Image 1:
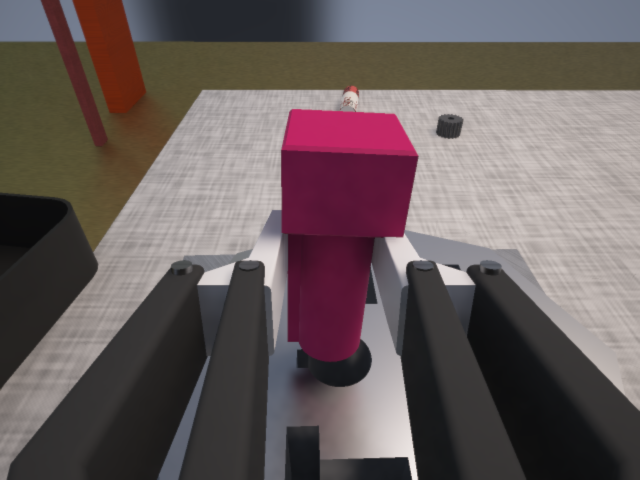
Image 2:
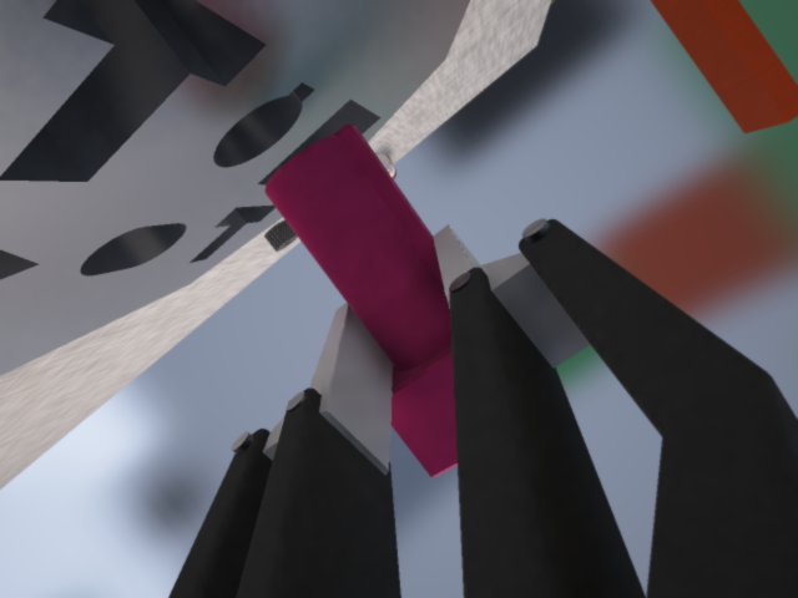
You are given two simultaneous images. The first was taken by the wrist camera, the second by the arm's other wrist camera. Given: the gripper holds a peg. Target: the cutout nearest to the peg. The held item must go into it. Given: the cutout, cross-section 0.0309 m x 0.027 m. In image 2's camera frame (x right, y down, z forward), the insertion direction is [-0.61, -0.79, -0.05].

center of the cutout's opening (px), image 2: (259, 133)
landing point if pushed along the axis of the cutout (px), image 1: (328, 358)
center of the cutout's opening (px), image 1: (338, 357)
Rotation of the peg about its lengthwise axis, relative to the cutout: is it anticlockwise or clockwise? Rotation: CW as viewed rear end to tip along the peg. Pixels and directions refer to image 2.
clockwise
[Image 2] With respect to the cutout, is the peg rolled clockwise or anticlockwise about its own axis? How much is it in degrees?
clockwise, 2°
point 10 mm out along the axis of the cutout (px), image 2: (283, 164)
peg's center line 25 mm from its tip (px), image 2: (360, 242)
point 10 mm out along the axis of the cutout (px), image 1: (339, 342)
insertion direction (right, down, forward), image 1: [0.00, 0.78, 0.63]
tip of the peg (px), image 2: (301, 161)
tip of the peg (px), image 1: (328, 339)
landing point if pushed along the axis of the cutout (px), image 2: (271, 121)
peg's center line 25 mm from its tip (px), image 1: (332, 290)
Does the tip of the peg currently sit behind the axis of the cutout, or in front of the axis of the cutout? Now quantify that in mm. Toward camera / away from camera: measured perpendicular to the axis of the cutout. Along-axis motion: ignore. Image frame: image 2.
in front, 1 mm
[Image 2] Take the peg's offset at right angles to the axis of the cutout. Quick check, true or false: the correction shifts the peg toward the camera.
False
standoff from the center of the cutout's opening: 12 mm
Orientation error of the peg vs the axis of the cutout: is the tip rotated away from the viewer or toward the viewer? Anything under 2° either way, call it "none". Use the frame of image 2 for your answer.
toward
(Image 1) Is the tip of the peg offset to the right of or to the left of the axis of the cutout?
left
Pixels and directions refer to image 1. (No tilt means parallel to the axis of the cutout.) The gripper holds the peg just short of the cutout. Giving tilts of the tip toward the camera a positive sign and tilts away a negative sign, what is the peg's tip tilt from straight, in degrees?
+6°
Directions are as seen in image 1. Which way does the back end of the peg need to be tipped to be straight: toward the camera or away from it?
The back end needs to be tipped toward the camera.
